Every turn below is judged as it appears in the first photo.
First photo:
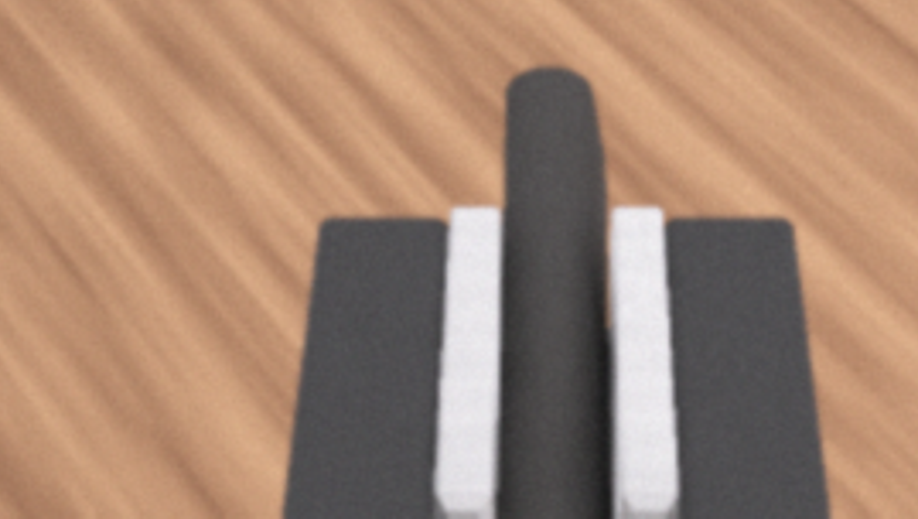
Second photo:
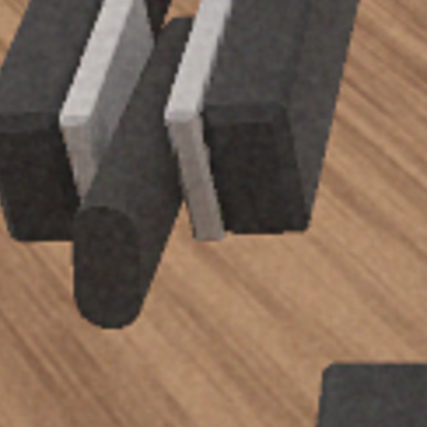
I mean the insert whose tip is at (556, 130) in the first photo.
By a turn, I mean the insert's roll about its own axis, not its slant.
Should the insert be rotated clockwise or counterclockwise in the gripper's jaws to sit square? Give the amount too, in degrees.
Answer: 8° clockwise
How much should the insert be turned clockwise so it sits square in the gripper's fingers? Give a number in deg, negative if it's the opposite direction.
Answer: 8
